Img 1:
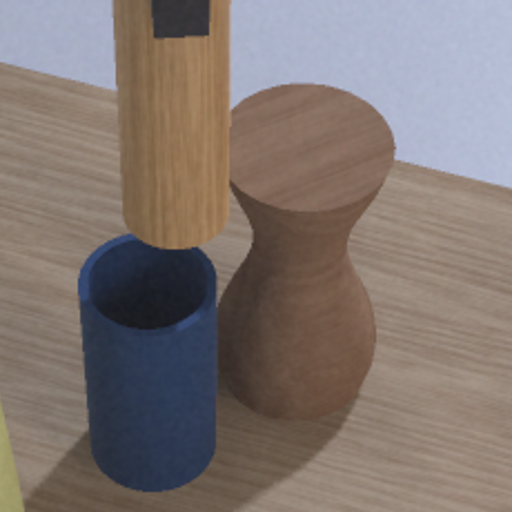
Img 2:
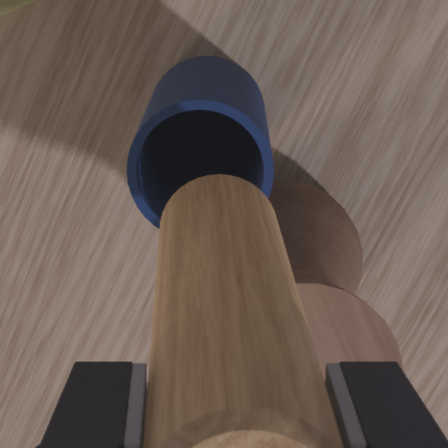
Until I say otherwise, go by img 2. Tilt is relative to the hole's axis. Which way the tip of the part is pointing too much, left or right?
It points too much to the left.

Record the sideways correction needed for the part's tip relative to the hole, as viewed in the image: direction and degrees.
Right, 3°

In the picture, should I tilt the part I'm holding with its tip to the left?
No

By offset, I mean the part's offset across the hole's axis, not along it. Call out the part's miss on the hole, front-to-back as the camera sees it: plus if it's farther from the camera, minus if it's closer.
+7.7 mm

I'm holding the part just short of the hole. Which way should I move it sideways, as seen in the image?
Left.
